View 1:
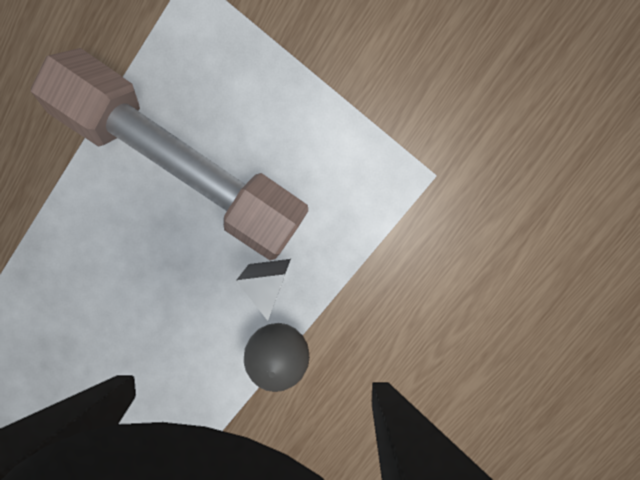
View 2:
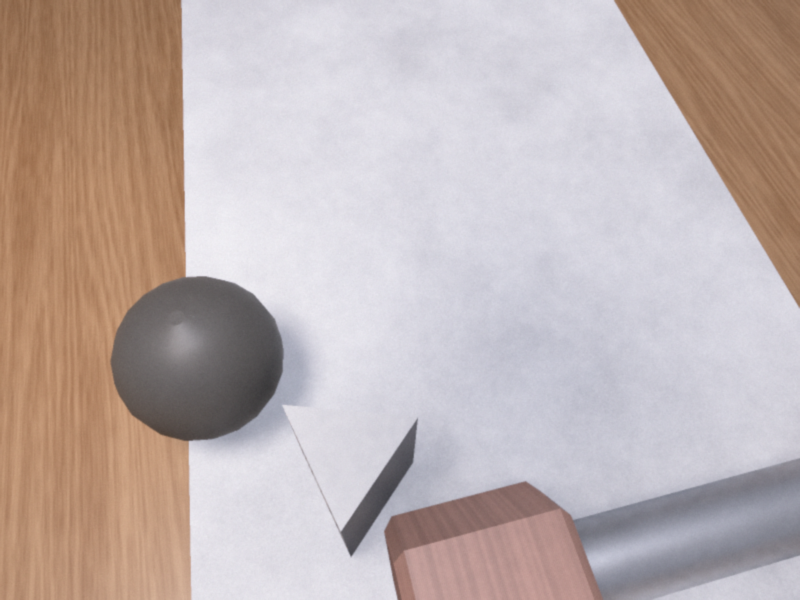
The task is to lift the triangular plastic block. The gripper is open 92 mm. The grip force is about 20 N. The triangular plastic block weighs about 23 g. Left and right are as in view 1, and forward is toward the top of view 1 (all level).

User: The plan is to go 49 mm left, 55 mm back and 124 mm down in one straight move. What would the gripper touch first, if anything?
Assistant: The ball
